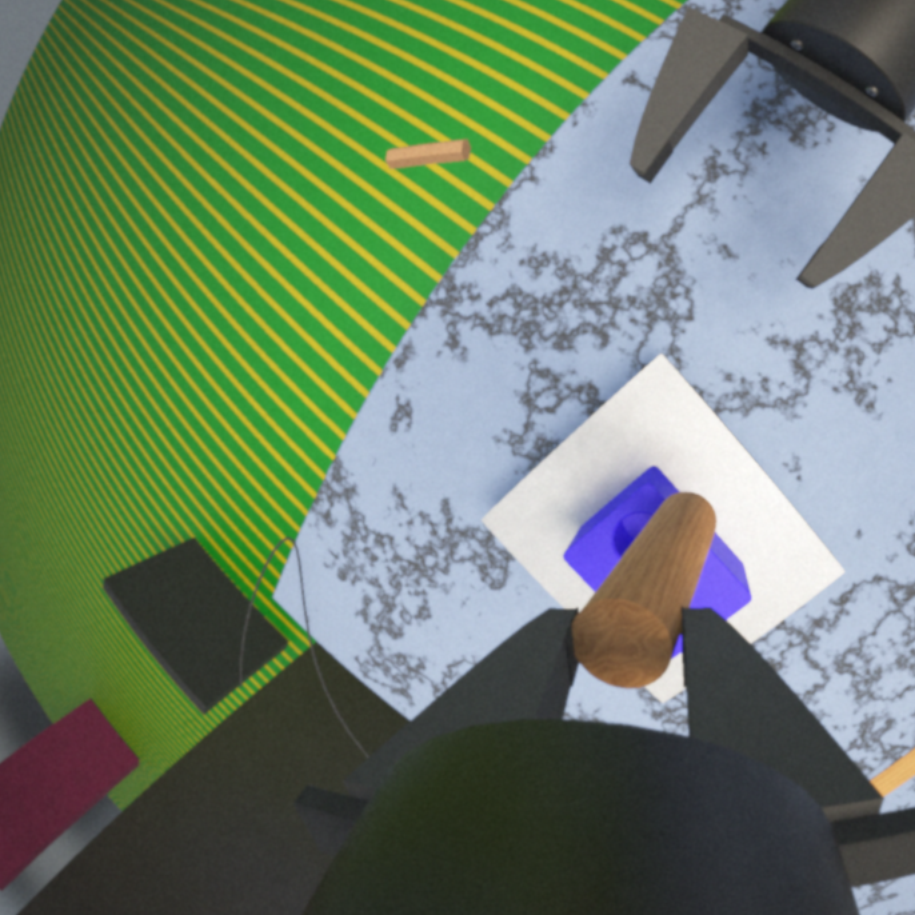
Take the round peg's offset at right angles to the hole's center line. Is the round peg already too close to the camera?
Yes
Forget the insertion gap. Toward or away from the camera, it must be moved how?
Away from the camera
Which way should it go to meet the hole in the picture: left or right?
Left
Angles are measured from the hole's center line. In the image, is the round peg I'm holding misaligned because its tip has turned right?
Yes
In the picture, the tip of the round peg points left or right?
right
